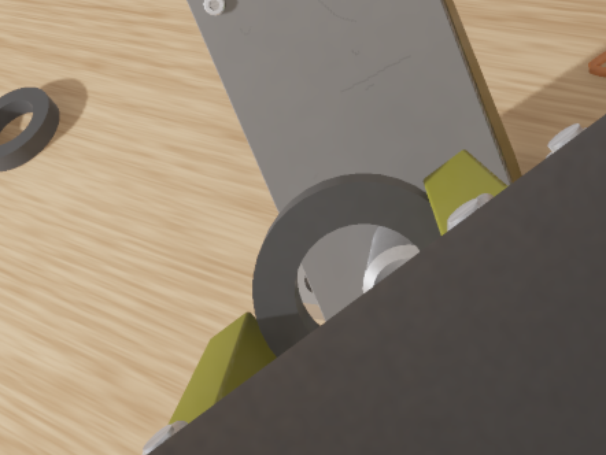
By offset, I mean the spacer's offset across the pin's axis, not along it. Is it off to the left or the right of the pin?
left

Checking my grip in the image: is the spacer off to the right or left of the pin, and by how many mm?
Left, 9 mm

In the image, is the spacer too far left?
Yes

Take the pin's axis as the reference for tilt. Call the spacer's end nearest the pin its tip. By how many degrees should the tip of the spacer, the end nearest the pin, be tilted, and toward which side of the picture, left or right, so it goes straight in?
4° to the right

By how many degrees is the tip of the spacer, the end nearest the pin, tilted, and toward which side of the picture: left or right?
4° to the left

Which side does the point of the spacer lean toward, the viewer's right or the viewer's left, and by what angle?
The viewer's left, 4°

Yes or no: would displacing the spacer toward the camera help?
No

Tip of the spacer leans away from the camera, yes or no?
Yes

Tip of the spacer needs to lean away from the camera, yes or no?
No

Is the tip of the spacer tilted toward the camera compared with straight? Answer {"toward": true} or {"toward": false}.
{"toward": false}
